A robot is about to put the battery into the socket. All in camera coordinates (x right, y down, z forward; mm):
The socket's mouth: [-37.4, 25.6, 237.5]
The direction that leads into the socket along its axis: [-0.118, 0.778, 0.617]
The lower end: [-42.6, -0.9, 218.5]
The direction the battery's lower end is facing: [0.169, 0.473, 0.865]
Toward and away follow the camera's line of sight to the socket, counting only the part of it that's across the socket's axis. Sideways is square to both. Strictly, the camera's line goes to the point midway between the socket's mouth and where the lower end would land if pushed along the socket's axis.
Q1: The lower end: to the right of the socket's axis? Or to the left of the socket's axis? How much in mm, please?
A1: Left, 8.7 mm
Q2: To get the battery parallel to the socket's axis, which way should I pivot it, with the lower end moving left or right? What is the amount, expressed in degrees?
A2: Left, 19 deg
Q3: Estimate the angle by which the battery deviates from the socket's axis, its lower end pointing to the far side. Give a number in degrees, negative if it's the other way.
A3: 21
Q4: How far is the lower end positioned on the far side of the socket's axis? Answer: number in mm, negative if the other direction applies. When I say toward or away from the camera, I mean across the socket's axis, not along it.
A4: 2.7
